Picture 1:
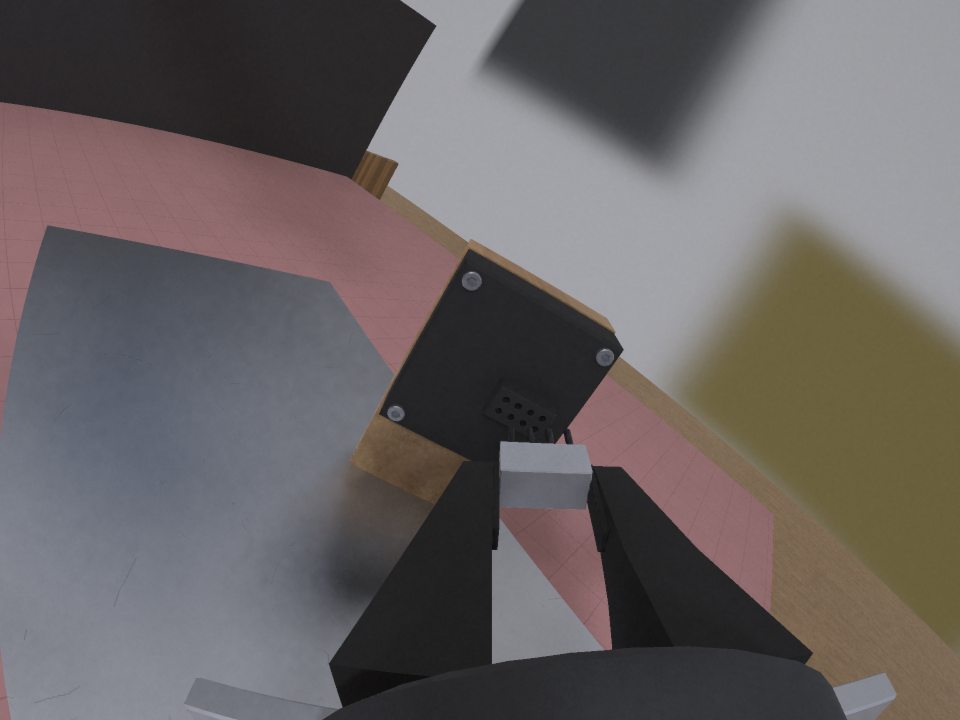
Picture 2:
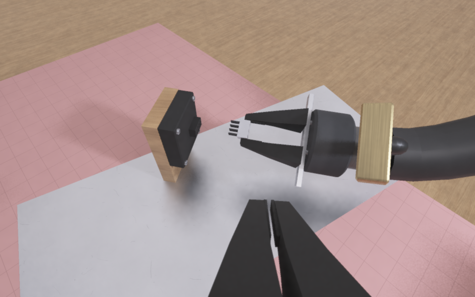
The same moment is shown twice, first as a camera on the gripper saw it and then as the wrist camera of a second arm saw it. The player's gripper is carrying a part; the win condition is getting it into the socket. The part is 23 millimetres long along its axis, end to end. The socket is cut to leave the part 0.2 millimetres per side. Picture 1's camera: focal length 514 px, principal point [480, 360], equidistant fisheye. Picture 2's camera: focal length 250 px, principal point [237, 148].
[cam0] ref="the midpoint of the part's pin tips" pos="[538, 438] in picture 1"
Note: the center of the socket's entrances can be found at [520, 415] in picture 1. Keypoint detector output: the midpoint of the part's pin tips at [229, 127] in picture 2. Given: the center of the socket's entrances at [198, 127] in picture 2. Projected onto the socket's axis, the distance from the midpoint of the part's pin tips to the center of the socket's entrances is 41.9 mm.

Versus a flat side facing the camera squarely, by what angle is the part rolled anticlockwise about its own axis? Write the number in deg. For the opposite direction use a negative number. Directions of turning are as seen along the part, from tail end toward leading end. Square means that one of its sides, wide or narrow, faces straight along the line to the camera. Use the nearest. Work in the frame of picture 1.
-11
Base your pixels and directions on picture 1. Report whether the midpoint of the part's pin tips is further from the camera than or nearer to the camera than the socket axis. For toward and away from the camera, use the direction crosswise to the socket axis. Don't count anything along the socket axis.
Nearer
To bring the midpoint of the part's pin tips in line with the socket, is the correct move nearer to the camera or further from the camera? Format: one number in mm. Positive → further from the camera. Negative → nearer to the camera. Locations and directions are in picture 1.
15.5
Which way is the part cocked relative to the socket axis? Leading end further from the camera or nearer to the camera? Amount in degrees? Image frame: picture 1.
0 degrees
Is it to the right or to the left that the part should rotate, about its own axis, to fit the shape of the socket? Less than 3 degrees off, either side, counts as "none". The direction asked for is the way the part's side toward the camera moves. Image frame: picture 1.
Right
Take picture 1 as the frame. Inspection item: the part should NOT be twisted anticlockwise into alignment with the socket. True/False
True
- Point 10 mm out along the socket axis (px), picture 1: [521, 429]
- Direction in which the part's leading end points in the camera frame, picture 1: [0.03, -0.39, 0.92]
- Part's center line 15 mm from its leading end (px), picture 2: [242, 129]
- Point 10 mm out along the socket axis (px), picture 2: [206, 128]
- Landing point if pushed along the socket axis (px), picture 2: [196, 122]
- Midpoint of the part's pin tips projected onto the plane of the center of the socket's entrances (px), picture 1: [530, 374]
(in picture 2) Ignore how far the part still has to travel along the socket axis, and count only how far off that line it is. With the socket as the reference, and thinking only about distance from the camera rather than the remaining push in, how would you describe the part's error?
Closer to the camera than the target
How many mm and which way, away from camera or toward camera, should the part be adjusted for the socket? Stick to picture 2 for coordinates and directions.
15.0 mm away from the camera.
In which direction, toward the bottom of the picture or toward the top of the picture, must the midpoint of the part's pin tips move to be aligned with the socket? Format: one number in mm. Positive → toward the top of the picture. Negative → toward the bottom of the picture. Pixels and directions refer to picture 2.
-6.0
